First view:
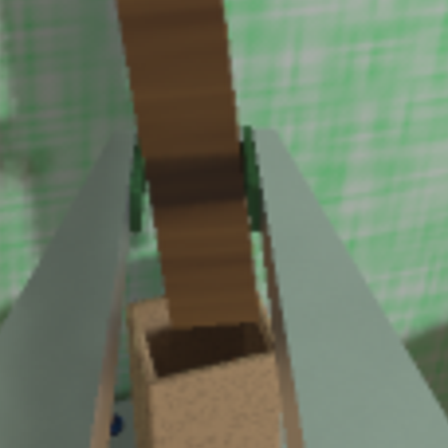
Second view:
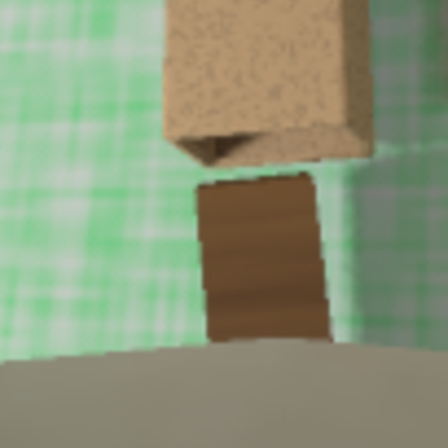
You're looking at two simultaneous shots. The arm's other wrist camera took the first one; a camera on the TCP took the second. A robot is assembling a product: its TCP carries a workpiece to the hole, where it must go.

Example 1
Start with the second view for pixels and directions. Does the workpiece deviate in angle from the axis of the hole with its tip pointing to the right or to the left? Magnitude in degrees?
left, 5°
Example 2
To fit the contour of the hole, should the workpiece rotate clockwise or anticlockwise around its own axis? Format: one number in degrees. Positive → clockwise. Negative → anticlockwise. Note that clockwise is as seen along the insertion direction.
-15
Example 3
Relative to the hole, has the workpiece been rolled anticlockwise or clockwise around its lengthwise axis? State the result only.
clockwise
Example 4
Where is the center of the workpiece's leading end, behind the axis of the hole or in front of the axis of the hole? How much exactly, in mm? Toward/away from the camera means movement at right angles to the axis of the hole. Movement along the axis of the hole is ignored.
behind, 0.6 mm
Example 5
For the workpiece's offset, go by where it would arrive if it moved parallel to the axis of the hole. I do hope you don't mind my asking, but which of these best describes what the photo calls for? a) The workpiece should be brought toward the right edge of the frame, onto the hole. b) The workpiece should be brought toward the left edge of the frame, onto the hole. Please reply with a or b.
a
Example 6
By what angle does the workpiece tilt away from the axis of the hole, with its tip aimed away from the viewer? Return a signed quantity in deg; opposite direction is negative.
-3
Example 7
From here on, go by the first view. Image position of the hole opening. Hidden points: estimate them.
(202, 328)
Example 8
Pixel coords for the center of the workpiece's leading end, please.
(215, 307)
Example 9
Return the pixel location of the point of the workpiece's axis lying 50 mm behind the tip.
(179, 57)
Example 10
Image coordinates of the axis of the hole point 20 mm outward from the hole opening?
(200, 242)
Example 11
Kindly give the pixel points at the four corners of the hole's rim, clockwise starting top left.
(138, 309), (244, 285), (269, 347), (155, 375)
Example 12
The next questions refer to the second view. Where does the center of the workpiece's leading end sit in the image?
(254, 182)
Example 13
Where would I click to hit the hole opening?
(272, 148)
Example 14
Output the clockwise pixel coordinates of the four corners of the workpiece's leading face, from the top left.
(200, 182), (306, 171), (304, 181), (204, 192)
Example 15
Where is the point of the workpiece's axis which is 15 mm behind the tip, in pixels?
(266, 303)
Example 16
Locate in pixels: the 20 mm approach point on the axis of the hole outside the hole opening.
(274, 309)
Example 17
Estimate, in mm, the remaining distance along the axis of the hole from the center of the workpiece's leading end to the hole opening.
4.2 mm
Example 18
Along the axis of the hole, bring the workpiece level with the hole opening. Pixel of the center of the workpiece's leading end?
(254, 149)
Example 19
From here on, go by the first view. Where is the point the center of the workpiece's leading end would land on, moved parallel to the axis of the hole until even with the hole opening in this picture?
(215, 324)
